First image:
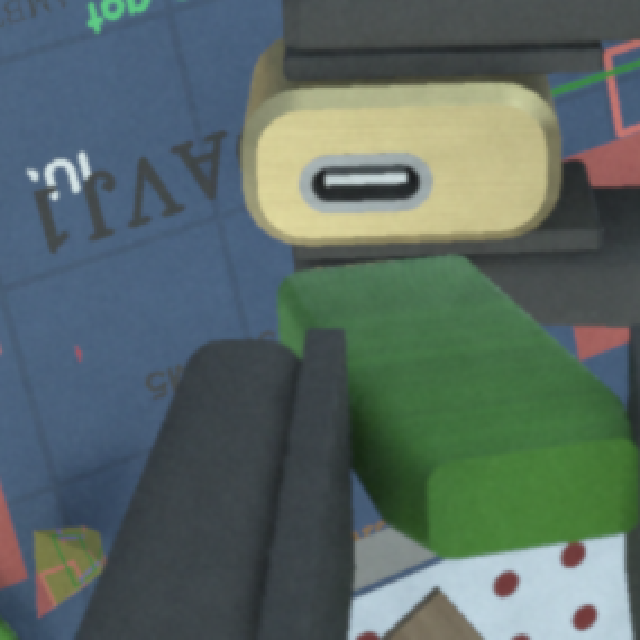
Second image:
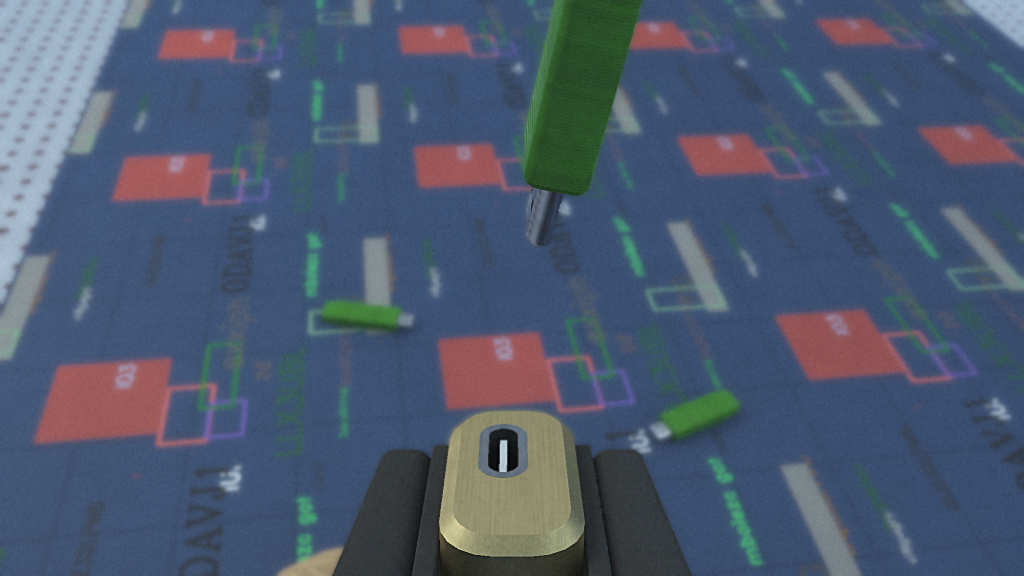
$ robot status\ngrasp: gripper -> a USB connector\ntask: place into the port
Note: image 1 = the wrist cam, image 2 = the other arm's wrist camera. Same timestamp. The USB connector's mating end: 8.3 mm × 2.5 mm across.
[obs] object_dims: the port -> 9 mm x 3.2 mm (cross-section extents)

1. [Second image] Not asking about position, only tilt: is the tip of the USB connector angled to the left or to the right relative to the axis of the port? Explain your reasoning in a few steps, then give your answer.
Tip at (537, 226)
20 mm back along its center line: (588, 28)
If it were straight, that would be at (539, 15)
The difference has a component of 46.6 px to the right
At about 11.27 px/mm, that's 46.6 / 11.27 = 4.1 mm
Its back end leans asin(4.1 / 20) = 12° that way, so its tip points to the left
So: left
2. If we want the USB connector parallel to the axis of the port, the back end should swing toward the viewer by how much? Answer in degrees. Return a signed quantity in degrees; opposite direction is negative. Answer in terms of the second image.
-12
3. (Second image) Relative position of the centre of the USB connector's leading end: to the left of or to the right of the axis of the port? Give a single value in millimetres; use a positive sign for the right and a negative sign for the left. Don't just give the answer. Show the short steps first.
Tip at (537, 226), port at (503, 449)
Gap along the axis ≈ 25.0 mm
Pushed straight in, it lands at (535, 447)
Its miss has a component of 31.8 px to the right
Scale that way ≈ 9.2 px/mm
Offset = 31.8 / 9.2 = 3.5 mm
So: 3.5
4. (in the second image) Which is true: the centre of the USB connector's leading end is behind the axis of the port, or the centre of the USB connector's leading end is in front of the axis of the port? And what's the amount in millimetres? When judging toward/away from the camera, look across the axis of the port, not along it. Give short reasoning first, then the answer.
The second image: tip at (537, 226), port at (503, 449)
The first image: tip at (355, 281), port at (365, 183)
Let g be the gap along the axis, d the offset away from the second image's camera, and s the offset to the right in the second image
s ≈ 3.5 mm
In the second image it looks 21.7 mm out along the axis: 0.86 g + 0.51 d - 0.01 s = 21.7
In the first image it looks -0.6 mm across the axis (right is positive): -1.0 d - 0.03 s = -0.6
Solving: g = 25.0 mm, d = 0.5 mm
So: 0.5 mm behind
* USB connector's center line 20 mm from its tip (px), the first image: (420, 359)
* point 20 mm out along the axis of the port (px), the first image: (364, 293)
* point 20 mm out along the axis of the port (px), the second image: (502, 275)
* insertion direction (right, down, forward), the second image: [0.00, 0.94, 0.35]
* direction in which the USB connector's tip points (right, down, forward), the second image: [-0.20, 0.82, 0.53]
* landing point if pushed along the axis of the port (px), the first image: (358, 144)
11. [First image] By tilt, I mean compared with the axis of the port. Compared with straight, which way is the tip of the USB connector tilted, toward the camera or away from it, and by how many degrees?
Away from the camera, 13°
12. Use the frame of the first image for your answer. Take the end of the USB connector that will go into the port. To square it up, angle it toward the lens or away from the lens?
Toward the lens
